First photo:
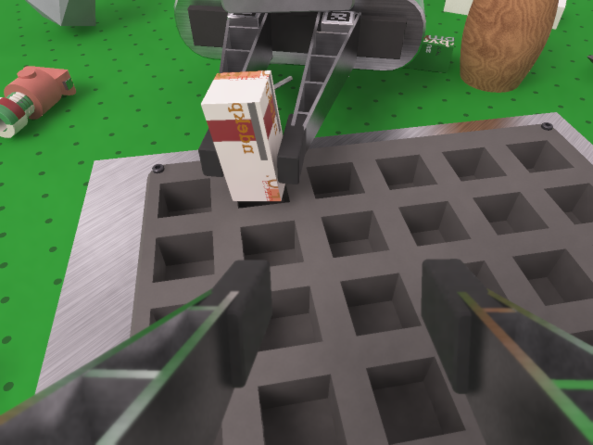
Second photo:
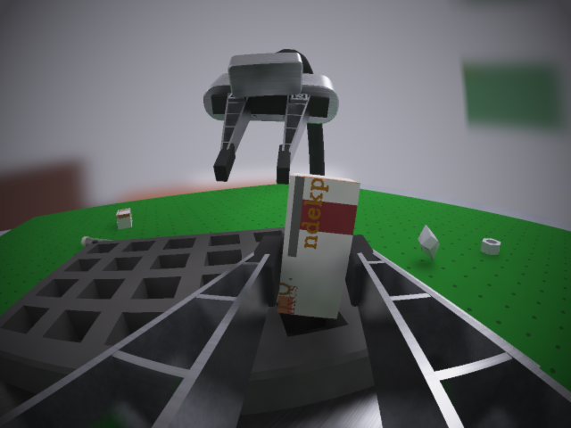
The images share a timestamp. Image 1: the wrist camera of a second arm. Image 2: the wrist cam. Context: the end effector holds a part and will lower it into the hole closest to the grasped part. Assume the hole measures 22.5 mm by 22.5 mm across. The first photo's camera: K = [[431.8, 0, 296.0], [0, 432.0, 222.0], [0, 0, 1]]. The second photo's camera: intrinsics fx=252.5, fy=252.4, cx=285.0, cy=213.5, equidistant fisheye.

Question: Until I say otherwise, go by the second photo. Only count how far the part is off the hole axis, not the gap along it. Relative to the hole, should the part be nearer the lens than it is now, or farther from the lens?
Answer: Nearer
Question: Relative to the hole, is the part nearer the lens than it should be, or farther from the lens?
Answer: Farther
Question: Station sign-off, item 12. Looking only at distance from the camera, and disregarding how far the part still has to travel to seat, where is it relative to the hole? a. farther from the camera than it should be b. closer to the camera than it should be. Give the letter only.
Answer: a
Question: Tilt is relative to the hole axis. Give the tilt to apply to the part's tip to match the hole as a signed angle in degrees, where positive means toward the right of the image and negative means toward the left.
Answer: +7°
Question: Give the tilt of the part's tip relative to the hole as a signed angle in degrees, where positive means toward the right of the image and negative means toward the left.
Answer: -7°
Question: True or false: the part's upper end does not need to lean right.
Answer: true
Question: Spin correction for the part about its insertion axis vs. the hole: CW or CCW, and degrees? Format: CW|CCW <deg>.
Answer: CCW 18
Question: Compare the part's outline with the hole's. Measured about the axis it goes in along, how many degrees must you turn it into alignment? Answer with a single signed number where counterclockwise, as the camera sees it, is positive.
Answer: +18 degrees
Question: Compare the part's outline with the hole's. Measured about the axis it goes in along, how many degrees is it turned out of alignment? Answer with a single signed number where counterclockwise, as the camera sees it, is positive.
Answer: -18 degrees
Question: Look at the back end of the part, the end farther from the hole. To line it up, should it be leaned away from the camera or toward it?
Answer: Toward it
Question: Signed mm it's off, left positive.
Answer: 0.9 mm
